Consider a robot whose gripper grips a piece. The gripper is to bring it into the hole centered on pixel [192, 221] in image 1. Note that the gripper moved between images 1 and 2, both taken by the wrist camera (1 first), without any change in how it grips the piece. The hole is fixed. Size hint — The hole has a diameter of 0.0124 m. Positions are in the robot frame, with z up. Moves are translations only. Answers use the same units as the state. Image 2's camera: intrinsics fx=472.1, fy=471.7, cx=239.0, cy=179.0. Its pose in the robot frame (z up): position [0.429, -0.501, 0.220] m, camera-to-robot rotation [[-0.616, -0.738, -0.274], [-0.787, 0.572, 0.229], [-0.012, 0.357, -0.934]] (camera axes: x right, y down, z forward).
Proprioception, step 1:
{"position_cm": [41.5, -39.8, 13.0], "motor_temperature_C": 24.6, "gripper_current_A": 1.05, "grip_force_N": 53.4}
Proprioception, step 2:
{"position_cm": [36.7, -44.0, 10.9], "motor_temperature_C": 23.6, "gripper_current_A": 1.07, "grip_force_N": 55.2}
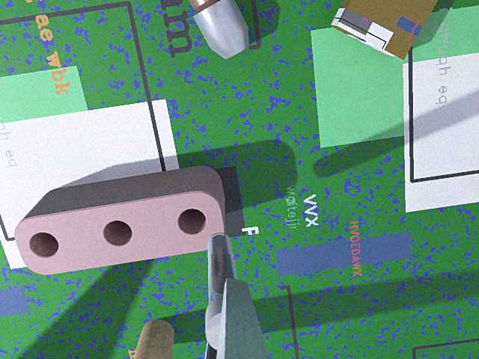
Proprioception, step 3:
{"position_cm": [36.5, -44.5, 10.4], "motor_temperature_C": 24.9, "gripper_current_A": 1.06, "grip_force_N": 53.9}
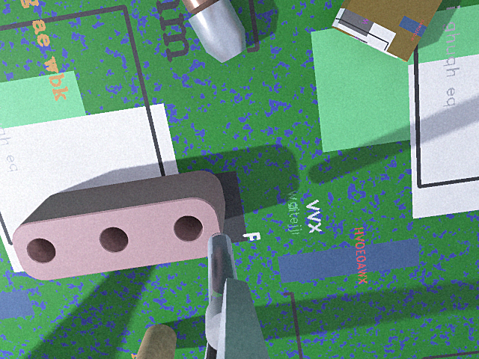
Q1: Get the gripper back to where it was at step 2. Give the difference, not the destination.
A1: [0.2, 0.5, 0.5]
